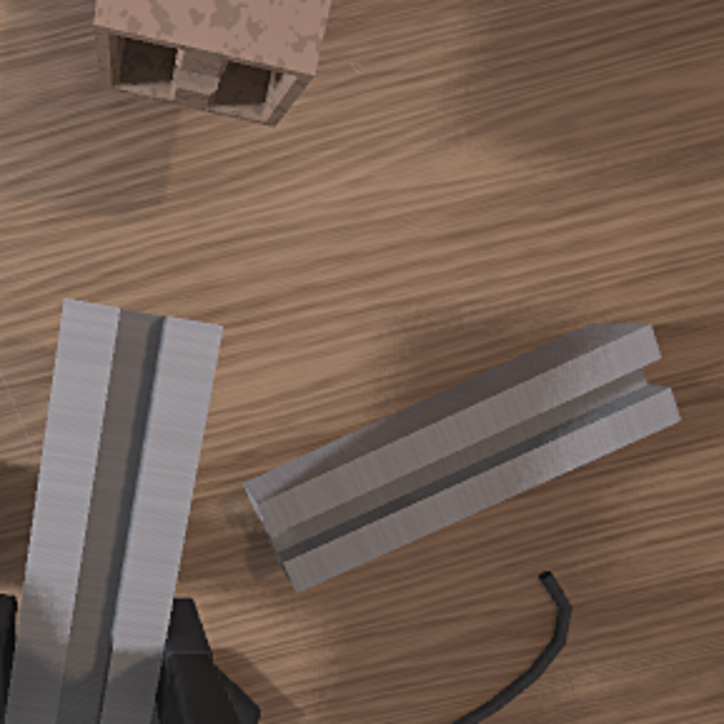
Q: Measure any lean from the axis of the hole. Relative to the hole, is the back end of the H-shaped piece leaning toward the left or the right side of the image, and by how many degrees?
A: Toward the right side, 2 degrees
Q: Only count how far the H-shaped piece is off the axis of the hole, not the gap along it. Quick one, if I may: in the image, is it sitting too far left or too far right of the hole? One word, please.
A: left
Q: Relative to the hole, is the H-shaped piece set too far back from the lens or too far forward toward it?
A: Too far back from the lens, 4.1 mm.
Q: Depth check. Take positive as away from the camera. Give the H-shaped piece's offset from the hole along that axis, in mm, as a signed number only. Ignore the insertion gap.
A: +4.1
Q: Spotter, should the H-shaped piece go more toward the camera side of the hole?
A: Yes
